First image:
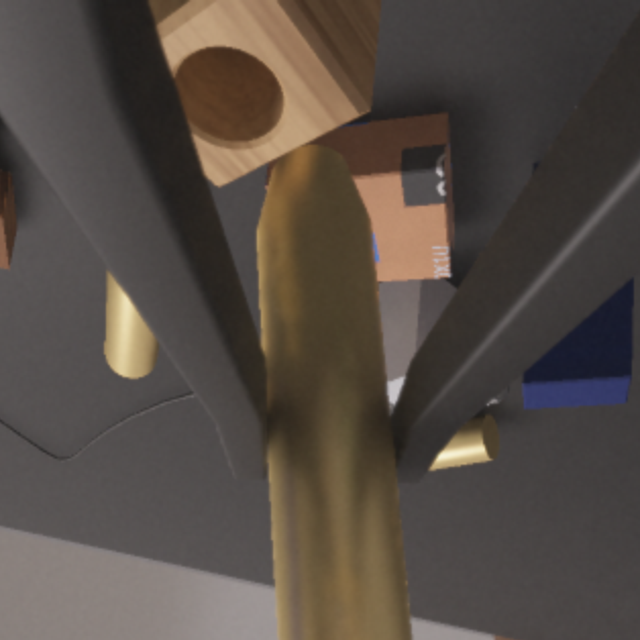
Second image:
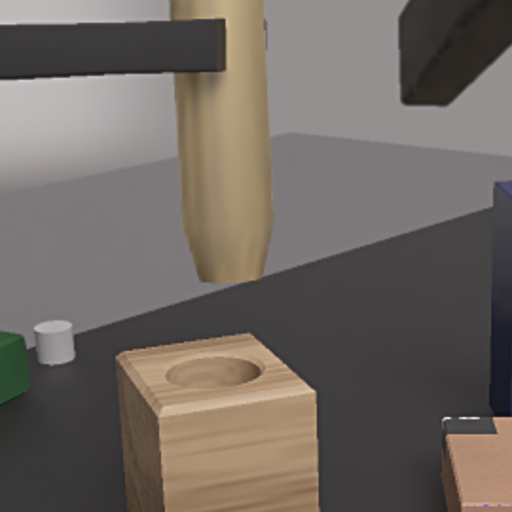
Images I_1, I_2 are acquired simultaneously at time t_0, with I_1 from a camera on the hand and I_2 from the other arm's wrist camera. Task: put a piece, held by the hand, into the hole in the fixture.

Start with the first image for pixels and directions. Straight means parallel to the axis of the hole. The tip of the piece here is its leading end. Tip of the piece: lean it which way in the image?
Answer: Right
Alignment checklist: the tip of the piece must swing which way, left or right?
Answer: right
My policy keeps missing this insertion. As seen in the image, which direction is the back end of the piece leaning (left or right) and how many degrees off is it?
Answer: Right, 8.5 degrees
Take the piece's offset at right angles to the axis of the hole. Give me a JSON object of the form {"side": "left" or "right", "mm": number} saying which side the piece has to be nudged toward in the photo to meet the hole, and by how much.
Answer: {"side": "left", "mm": 18.6}
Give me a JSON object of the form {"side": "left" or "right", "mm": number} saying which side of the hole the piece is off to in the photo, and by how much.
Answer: {"side": "right", "mm": 18.6}
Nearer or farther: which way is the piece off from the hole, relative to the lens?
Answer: Nearer
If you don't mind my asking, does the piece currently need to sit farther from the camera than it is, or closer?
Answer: farther
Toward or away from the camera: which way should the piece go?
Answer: Away from the camera
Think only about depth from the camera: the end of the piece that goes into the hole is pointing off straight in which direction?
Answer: Away from the camera
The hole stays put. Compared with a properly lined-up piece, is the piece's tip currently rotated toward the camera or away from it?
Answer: The tip is rotated 4.6° away from the camera.
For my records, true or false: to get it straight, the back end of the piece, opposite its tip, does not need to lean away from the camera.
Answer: False
